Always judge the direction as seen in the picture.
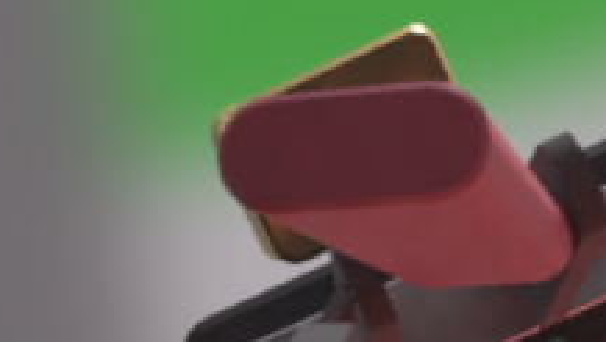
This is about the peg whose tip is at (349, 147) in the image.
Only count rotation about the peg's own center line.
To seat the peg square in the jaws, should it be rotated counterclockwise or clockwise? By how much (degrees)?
counterclockwise, 22°
